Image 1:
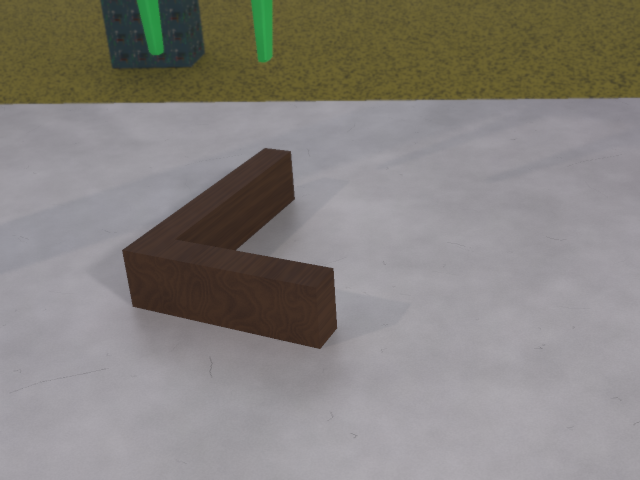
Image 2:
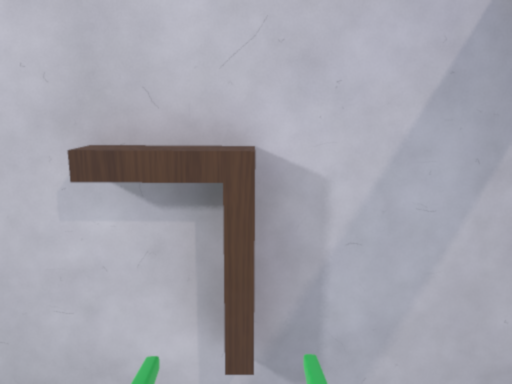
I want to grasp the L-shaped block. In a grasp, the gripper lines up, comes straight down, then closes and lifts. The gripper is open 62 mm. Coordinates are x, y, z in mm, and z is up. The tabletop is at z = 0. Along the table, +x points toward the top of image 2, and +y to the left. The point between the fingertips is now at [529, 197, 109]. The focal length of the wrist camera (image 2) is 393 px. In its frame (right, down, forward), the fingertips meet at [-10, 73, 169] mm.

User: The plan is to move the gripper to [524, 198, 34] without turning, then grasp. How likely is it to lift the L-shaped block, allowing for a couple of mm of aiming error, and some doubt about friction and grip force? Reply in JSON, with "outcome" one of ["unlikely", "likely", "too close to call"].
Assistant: {"outcome": "too close to call"}
